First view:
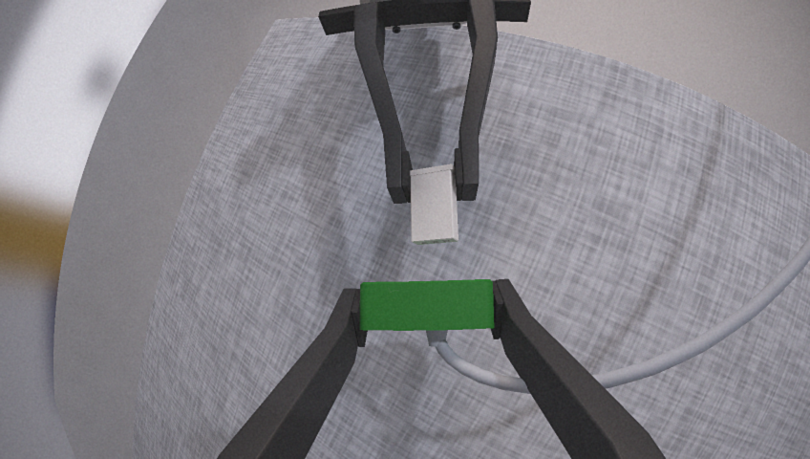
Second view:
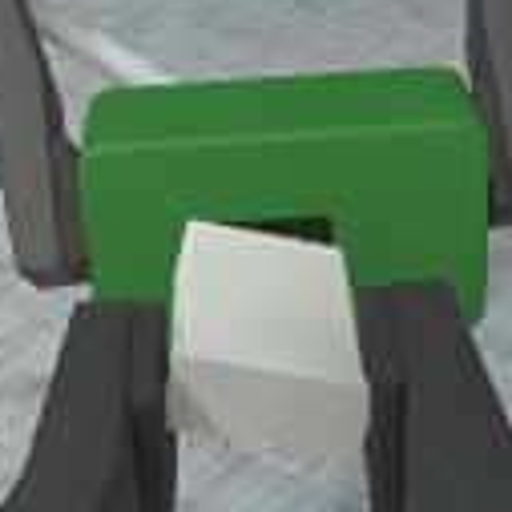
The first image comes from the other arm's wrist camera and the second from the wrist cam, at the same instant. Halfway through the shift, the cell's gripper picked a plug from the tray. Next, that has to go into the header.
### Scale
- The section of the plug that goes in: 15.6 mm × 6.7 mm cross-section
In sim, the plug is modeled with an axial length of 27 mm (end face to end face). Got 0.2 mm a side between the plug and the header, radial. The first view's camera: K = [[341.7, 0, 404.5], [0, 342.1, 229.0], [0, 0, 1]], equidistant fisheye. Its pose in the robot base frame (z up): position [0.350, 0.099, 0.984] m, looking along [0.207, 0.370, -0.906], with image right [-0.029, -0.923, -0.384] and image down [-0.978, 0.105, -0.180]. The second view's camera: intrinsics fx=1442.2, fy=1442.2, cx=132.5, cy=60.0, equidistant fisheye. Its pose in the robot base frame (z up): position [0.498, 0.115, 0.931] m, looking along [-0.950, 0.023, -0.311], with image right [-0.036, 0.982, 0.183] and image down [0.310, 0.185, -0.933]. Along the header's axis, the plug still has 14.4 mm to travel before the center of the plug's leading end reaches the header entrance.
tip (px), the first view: [435, 242]
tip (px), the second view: [258, 263]
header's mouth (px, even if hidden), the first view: [436, 284]
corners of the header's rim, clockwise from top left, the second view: [183, 224], [331, 215], [333, 272], [188, 281]
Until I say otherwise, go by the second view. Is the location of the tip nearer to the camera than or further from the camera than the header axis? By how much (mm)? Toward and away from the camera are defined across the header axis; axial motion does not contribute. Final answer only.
6.4 mm nearer
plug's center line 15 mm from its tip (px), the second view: [263, 339]
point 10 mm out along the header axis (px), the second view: [262, 296]
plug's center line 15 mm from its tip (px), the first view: [433, 200]
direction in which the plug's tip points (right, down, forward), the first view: [0.01, 0.98, -0.22]
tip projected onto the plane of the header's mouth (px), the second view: [254, 197]
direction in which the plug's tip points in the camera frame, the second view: [0.05, -0.32, 0.95]
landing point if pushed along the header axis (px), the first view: [435, 282]
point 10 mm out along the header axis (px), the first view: [435, 257]
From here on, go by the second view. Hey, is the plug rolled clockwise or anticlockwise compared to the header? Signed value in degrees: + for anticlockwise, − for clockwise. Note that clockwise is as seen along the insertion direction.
-16
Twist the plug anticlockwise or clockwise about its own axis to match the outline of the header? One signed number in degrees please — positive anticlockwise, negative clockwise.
+16
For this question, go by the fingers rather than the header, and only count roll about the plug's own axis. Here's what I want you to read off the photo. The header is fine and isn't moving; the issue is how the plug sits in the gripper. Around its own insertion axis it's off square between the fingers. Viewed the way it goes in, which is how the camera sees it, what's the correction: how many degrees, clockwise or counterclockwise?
16 degrees counterclockwise
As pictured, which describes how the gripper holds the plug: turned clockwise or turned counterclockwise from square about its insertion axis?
It's held turned clockwise from square.
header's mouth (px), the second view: [259, 249]
